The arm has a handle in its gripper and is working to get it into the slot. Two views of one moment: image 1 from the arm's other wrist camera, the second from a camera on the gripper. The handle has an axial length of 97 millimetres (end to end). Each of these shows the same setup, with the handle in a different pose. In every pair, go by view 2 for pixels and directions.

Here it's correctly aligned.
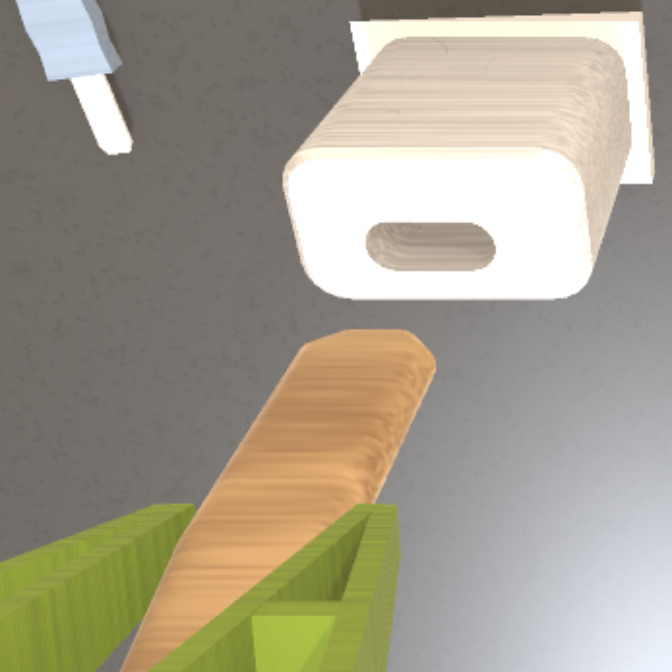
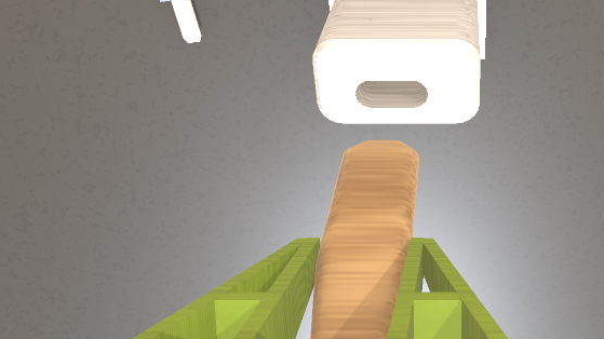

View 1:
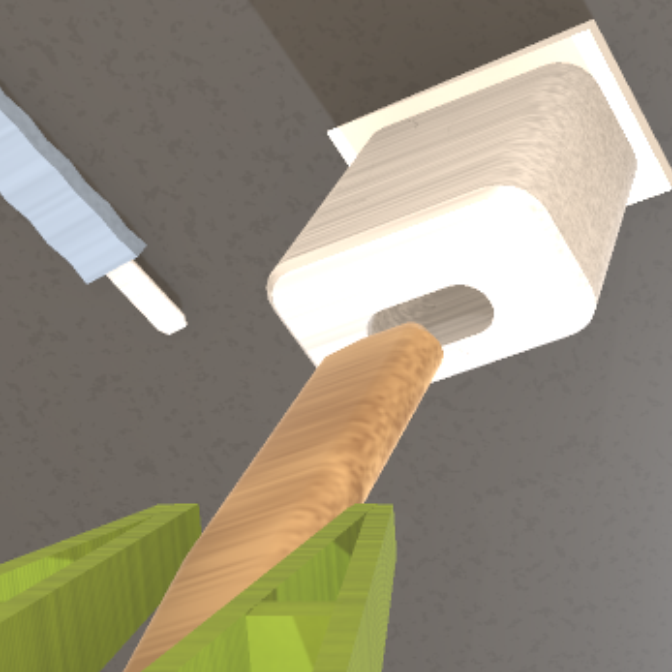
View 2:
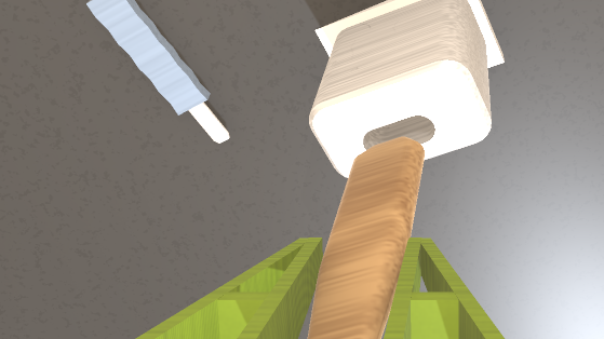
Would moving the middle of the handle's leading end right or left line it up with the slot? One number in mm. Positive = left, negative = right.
-1.2

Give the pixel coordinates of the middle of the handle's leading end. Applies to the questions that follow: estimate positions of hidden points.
(391,147)

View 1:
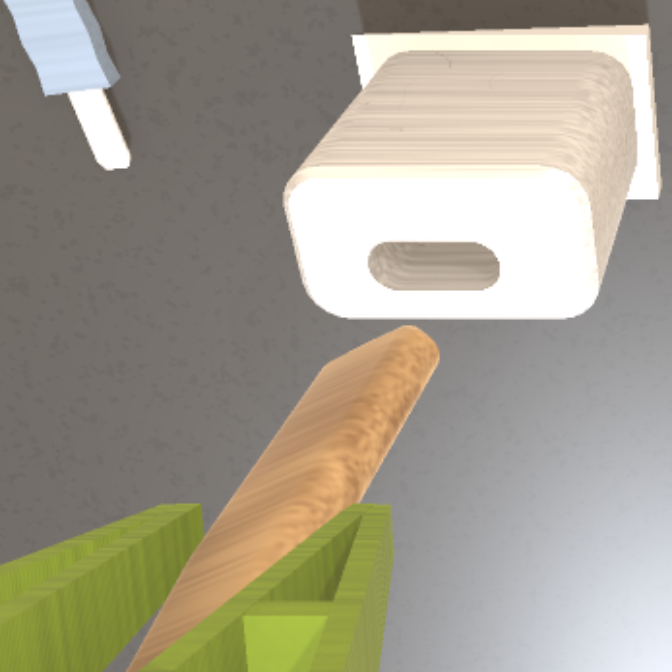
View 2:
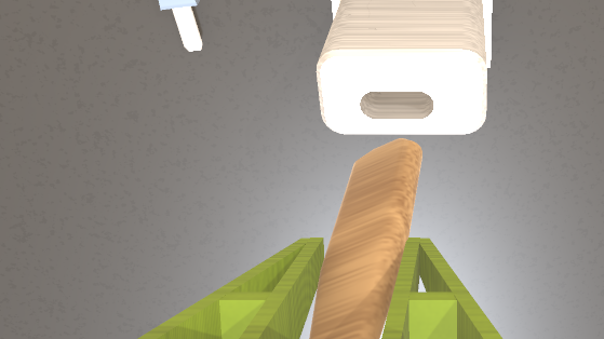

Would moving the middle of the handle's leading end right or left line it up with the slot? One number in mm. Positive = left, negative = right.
0.0

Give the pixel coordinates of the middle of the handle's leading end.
(390,150)
